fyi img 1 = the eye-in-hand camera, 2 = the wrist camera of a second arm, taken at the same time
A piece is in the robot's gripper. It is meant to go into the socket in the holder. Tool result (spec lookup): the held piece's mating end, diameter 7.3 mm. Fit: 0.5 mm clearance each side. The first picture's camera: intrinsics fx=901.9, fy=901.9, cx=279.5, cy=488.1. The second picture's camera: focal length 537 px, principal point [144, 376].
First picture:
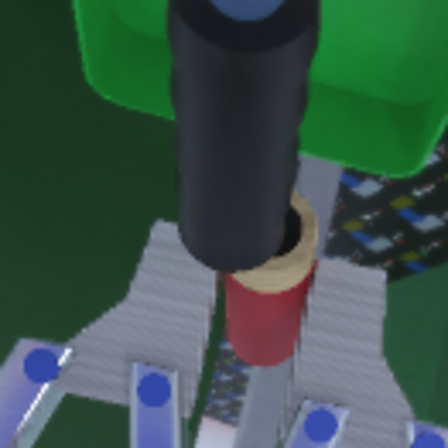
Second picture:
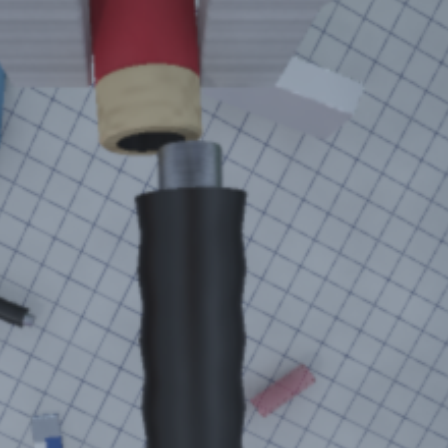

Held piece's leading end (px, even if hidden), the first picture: [230, 243]
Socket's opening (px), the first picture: [269, 227]
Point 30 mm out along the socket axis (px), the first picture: [277, 77]
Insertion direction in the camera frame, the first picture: [-0.04, 0.18, 0.98]
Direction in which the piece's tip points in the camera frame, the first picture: [-0.08, 0.21, 0.97]
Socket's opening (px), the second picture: [150, 142]
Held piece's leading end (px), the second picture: [189, 148]
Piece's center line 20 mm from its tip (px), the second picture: [192, 327]
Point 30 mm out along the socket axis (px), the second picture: [166, 391]
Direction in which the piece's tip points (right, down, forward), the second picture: [-0.03, -0.98, -0.18]
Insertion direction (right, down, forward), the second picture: [-0.07, -0.99, -0.13]
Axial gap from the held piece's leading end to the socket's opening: 2.1 mm
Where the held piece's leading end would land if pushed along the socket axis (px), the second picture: [188, 128]
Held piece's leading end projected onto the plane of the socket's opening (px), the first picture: [230, 250]
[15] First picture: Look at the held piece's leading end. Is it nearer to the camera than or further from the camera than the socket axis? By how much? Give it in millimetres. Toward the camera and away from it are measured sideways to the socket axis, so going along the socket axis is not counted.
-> 3.2 mm nearer
